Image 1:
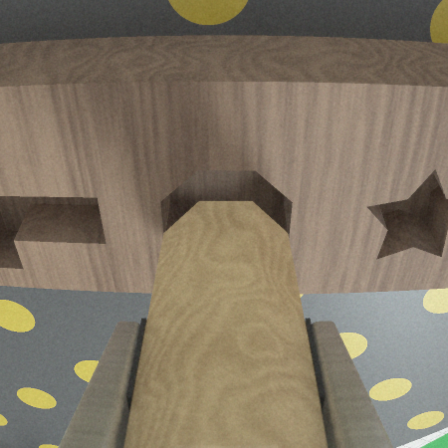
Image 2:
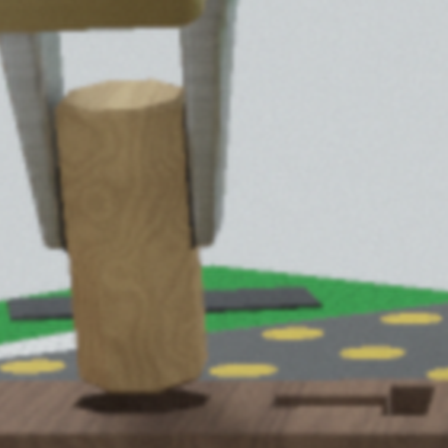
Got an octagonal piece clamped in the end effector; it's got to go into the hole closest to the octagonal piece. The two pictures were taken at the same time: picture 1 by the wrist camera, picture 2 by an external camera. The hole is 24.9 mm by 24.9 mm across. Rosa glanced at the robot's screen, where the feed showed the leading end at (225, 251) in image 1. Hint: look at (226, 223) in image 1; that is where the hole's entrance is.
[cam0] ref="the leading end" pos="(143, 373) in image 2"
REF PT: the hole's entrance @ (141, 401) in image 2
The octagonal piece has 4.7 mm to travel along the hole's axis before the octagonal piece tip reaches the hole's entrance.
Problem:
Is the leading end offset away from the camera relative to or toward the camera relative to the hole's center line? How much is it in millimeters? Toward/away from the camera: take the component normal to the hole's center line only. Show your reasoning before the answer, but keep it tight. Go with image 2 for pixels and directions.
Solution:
Image 2: leading end at (143, 373), hole at (141, 401)
Image 1: leading end at (225, 251), hole at (226, 223)
Let g be the gap along the axis, d the offset away from image 2's camera, and s the offset to the right in image 2
s ≈ 0.6 mm
In image 2 it looks 5.2 mm out along the axis: 0.98 g + 0.19 d = 5.2
In image 1 it looks 5.4 mm out along the axis: 0.65 g + 0.74 d + 0.14 s = 5.4
Solving: g = 4.7 mm, d = 3.0 mm
Answer: 3.0 mm away

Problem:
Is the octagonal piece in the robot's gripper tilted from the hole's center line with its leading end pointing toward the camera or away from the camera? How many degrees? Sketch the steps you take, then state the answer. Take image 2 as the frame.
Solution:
If it were straight, the octagonal piece would be seen about 80° from end-on
It's seen about 69° from end-on
Its tail end leans 80 - 69 = 11° toward the camera, so its leading end points away from the camera
Answer: 11° away

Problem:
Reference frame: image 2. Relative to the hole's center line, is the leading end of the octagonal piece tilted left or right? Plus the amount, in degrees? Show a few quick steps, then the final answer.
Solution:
Leading end at (143, 373)
50 mm back along its center line: (123, 115)
If it were straight, that would be at (135, 106)
The difference has a component of 11.6 px left
At about 5.49 px/mm, that's 11.6 / 5.49 = 2.1 mm
Its tail end leans asin(2.1 / 50) = 2° that way, so its leading end points right
Answer: 2° right

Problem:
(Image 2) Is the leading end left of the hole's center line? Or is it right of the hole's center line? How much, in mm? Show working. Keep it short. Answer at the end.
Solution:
Leading end at (143, 373), hole at (141, 401)
Gap along the axis ≈ 4.7 mm
Pushed straight in, it lands at (144, 397)
Its miss has a component of 3.4 px right
Scale that way ≈ 5.35 px/mm
Offset = 3.4 / 5.35 = 0.6 mm
Answer: 0.6 mm right
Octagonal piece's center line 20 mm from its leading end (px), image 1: (225, 319)
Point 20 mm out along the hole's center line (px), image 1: (225, 301)
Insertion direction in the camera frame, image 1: [0.02, -0.58, 0.82]
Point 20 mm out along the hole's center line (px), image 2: (137, 295)
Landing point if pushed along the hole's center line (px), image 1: (226, 234)
